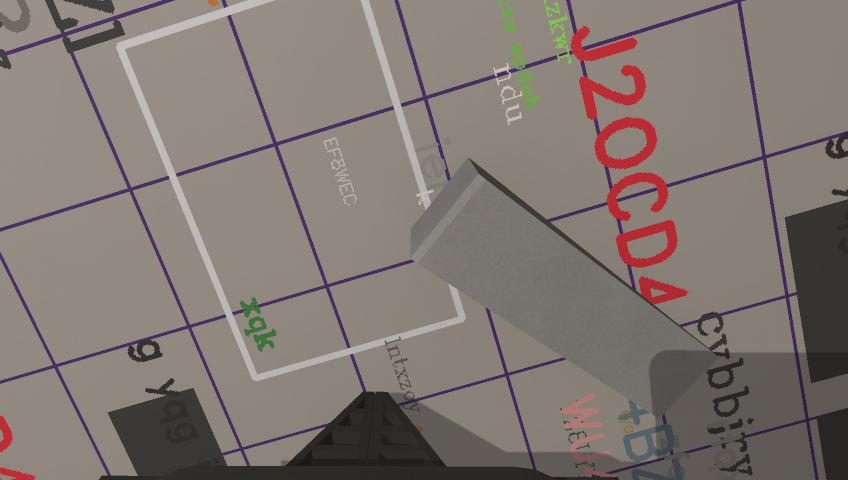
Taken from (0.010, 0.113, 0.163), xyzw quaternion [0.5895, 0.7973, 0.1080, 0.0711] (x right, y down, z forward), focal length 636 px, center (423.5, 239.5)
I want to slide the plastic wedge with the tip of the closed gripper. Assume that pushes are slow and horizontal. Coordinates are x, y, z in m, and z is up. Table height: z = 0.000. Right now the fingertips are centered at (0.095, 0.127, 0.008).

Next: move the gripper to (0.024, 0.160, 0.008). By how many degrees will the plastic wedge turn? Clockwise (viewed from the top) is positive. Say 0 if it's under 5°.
43

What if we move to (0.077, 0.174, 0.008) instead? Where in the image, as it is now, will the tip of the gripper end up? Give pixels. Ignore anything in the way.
(561, 386)
